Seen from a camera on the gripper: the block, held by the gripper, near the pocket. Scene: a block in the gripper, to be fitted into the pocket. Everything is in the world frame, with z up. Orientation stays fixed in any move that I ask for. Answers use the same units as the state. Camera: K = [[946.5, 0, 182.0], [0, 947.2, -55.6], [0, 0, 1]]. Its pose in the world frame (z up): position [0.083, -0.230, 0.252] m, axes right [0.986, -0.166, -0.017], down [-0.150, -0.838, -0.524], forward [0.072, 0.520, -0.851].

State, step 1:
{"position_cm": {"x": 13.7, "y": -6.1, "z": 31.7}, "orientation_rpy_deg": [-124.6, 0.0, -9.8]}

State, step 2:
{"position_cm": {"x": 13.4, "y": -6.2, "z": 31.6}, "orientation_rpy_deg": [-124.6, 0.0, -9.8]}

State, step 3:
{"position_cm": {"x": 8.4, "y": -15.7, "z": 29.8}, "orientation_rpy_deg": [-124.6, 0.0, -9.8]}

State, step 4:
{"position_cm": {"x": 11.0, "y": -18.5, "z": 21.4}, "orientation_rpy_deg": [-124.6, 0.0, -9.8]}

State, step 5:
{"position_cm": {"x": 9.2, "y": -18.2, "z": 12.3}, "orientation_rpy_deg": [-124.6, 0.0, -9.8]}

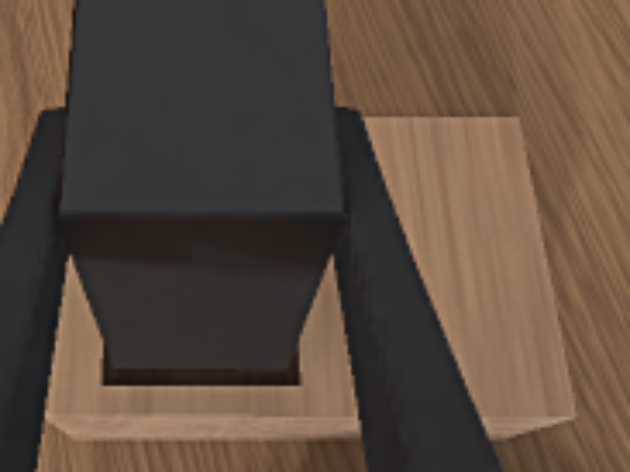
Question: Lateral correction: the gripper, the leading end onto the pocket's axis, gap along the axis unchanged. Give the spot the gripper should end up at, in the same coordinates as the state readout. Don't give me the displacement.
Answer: {"x": 9.2, "y": -18.2, "z": 12.3}
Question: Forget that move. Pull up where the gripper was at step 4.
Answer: {"x": 11.0, "y": -18.5, "z": 21.4}
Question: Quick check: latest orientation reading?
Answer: [-124.6, 0.0, -9.8]
